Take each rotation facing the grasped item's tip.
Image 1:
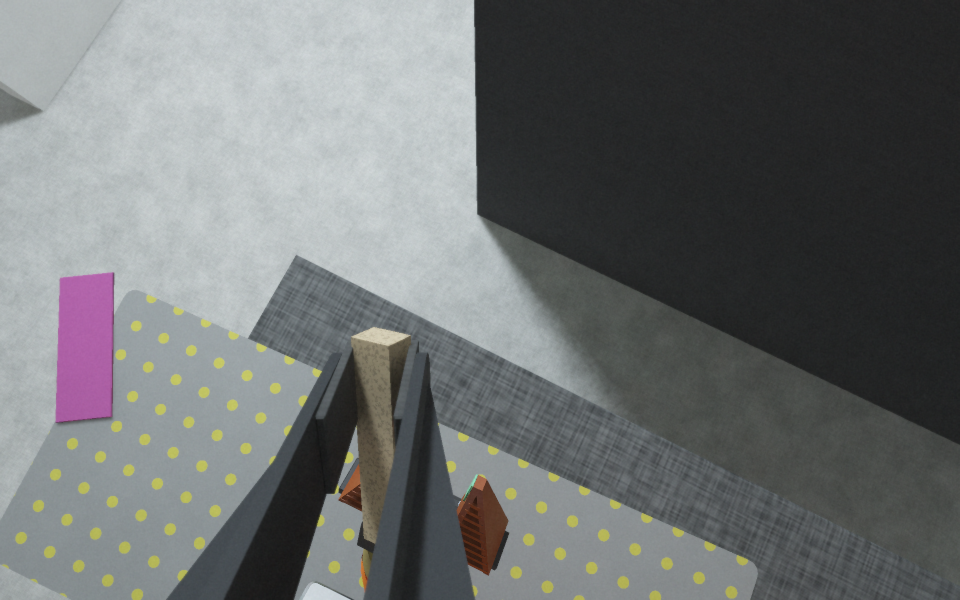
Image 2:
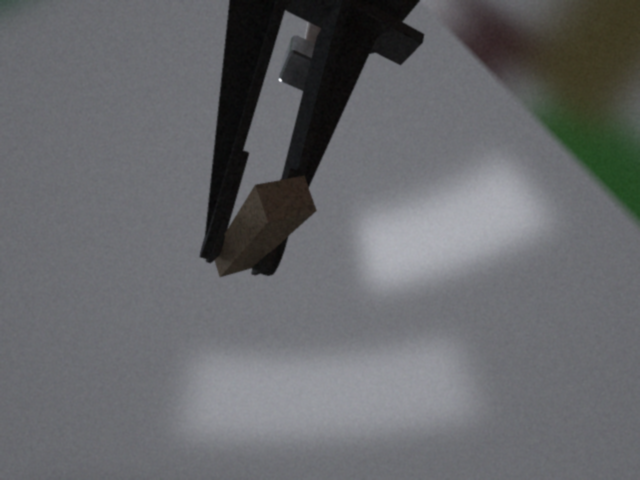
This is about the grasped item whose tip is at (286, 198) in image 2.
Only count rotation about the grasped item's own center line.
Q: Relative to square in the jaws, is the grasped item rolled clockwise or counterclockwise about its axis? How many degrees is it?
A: 31° counterclockwise
